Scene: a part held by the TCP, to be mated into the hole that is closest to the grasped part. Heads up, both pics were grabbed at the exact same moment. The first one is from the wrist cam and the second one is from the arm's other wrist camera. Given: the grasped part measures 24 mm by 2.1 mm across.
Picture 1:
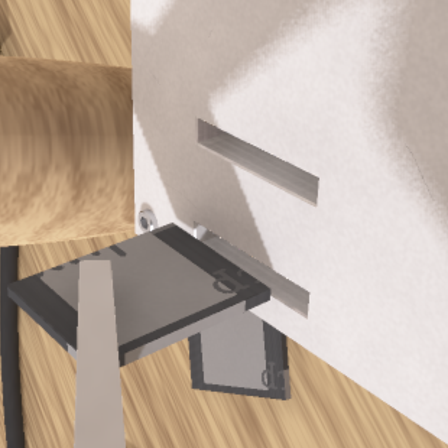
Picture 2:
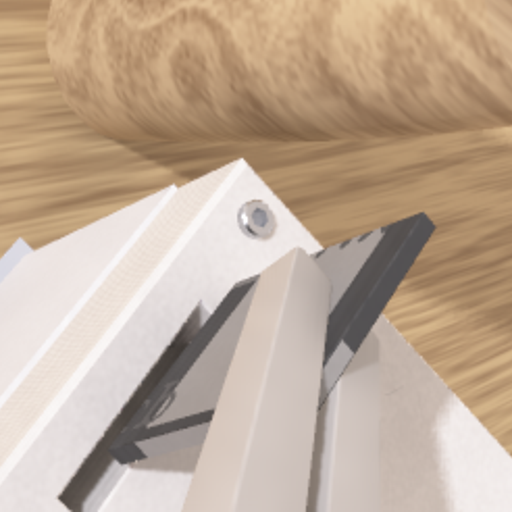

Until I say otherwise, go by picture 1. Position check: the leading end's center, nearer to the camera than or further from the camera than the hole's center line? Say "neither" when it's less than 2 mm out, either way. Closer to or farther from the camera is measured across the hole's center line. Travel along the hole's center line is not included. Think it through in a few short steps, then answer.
Picture 1: leading end at (219, 258), hole at (247, 267)
Picture 2: leading end at (180, 368), hole at (148, 407)
Let g be the gap along the axis, d the offset away from picture 1's camera, and s the offset downward in picture 1
s ≈ -2.9 mm
In picture 1 it looks 3.5 mm out along the axis: 0.82 g + 0.58 d + 0.01 s = 3.5
In picture 2 it looks -2.8 mm across the axis (down is positive): -0.96 d - 0.27 s = -2.8
Solving: g = 1.7 mm, d = 3.7 mm
Answer: Further

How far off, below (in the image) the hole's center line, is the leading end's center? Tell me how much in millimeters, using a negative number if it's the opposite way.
-2.9

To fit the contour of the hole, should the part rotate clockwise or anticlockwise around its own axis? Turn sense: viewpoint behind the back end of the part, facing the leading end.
Anticlockwise

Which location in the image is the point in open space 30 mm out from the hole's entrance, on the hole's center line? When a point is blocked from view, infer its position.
(87, 335)

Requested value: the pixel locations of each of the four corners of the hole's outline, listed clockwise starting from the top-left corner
(194, 223), (308, 292), (306, 316), (194, 245)

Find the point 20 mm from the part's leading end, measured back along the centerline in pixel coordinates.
(116, 301)

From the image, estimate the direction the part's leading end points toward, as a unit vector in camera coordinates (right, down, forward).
[0.83, -0.30, 0.46]

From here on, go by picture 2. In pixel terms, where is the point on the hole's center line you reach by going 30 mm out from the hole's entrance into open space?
(327, 352)

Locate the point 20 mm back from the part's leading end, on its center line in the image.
(295, 331)

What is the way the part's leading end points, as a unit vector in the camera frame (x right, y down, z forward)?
[-0.68, 0.37, 0.63]

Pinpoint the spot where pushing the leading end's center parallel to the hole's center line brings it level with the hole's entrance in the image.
(172, 371)

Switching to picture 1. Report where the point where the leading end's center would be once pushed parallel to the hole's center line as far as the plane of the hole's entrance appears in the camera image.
(227, 255)
